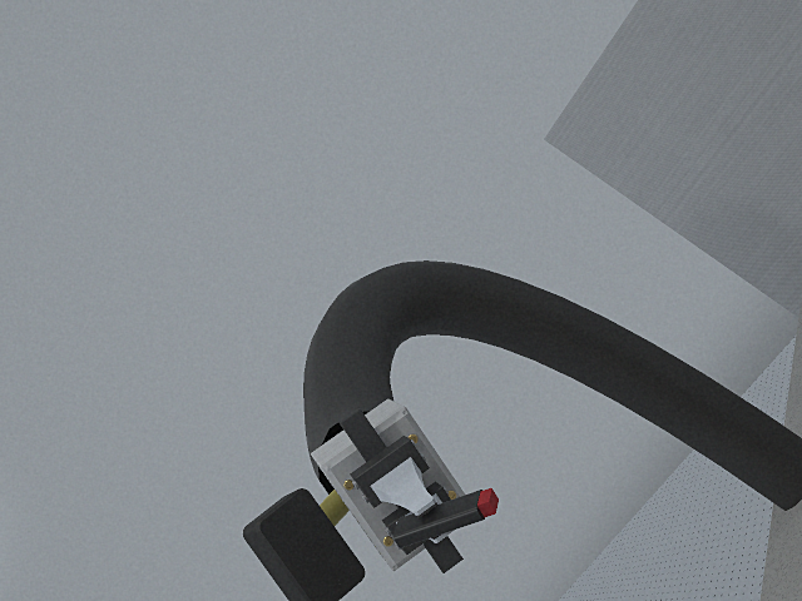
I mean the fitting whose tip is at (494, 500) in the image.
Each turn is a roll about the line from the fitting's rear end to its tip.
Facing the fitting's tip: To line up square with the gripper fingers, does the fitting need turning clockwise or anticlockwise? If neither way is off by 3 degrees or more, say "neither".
clockwise
